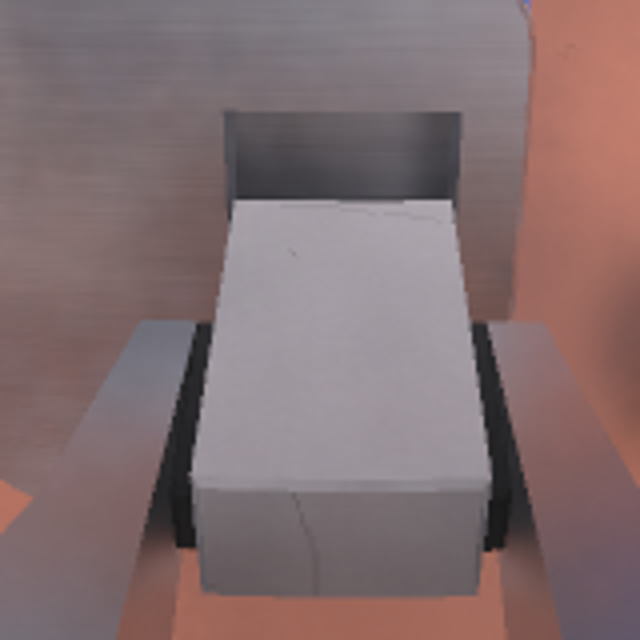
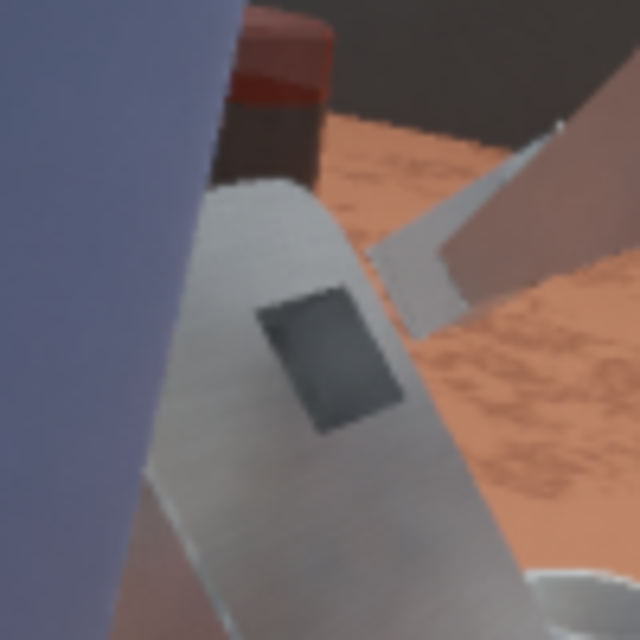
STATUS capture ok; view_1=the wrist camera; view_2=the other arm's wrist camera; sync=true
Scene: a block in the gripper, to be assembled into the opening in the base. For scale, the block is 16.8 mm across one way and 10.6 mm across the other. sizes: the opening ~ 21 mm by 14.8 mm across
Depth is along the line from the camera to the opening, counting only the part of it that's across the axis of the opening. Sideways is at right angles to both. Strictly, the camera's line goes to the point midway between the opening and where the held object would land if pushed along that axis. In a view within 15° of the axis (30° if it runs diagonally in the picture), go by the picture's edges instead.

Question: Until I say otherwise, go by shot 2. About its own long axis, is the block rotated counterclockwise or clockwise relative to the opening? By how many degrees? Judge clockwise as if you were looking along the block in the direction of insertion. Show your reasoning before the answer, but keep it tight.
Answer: Across its leading end, its midline runs from (400, 247) to (444, 327)
Matched to the opening, that would run from (400, 247) to (444, 327)
So it's rolled about 0°
Final answer: 0°
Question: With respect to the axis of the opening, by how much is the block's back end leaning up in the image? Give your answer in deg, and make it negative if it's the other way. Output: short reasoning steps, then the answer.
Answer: Leading end at (422, 287)
10 mm back along its center line: (497, 241)
If it were straight, that would be at (497, 242)
The difference has a component of 0.3 px up in the image
At about 9.87 px/mm, that's 0.3 / 9.87 = 0.0 mm
Its back end leans asin(0.0 / 10) = 0° that way
Final answer: 0
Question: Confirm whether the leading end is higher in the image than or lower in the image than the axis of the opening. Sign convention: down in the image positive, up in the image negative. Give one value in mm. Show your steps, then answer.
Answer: Leading end at (422, 287), opening at (333, 356)
Gap along the axis ≈ 13.4 mm
Pushed straight in, it lands at (327, 345)
Its miss has a component of 13.0 px up in the image
Scale that way ≈ 9.3 px/mm
Offset = 13.0 / 9.3 = 1.4 mm
Final answer: -1.4
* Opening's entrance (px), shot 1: (342, 184)
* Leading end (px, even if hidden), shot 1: (342, 253)
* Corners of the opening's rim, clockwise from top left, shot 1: (222, 110), (462, 111), (454, 251), (228, 250)
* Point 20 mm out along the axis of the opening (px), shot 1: (342, 316)
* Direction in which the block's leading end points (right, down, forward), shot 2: [-0.65, 0.40, 0.65]
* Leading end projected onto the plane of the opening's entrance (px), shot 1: (342, 170)
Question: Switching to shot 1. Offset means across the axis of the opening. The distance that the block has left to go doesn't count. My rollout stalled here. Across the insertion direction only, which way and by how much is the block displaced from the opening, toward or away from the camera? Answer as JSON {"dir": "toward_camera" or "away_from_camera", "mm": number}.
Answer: {"dir": "toward_camera", "mm": 1.4}
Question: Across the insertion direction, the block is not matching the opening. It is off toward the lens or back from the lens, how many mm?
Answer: Toward the lens, 1.4 mm.
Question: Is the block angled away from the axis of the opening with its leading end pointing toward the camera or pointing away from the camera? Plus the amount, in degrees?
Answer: 0°
